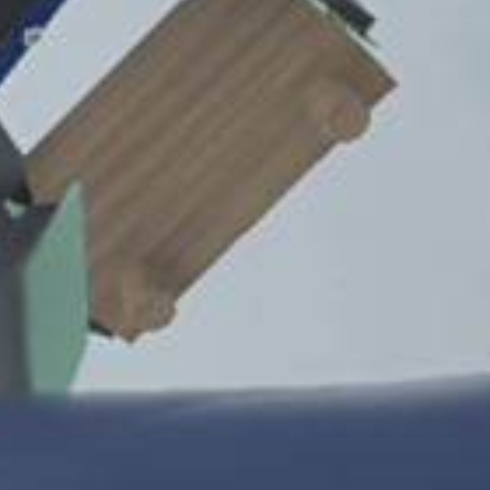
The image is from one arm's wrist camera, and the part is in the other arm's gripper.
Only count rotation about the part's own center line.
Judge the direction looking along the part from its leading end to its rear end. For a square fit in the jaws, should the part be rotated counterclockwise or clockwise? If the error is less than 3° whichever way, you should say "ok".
Counterclockwise
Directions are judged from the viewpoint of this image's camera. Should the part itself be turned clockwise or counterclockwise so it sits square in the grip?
Counterclockwise
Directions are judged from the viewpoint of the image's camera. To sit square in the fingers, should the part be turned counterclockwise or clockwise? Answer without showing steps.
Counterclockwise
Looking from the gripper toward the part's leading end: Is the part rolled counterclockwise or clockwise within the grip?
Counterclockwise
